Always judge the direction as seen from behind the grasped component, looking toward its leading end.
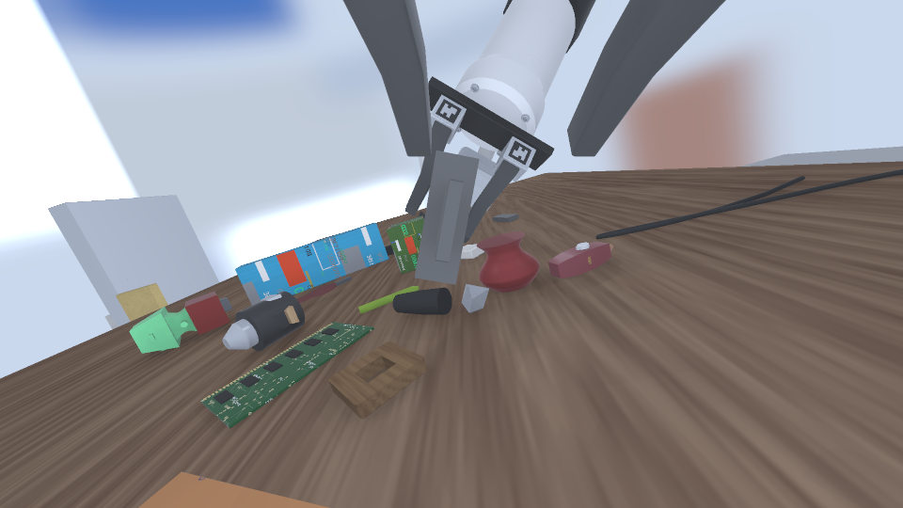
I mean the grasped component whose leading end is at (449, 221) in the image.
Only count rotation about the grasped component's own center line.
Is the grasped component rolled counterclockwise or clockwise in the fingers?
clockwise
